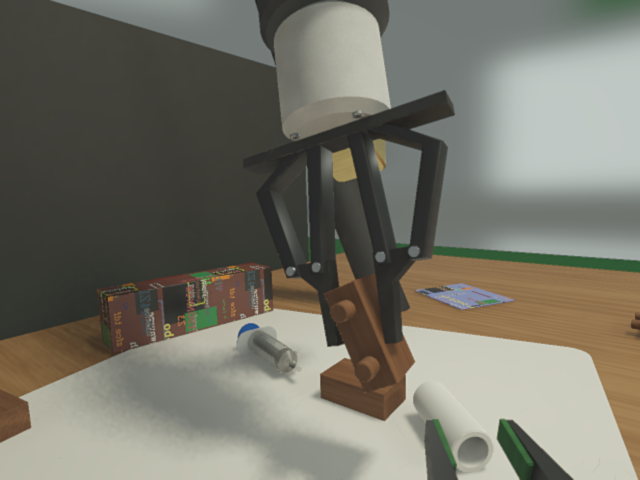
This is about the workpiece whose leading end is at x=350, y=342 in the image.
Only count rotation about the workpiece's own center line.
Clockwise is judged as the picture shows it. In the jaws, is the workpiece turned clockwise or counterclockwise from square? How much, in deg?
14 degrees counterclockwise
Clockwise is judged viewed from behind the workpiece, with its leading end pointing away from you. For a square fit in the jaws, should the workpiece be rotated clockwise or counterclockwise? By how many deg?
14 degrees counterclockwise
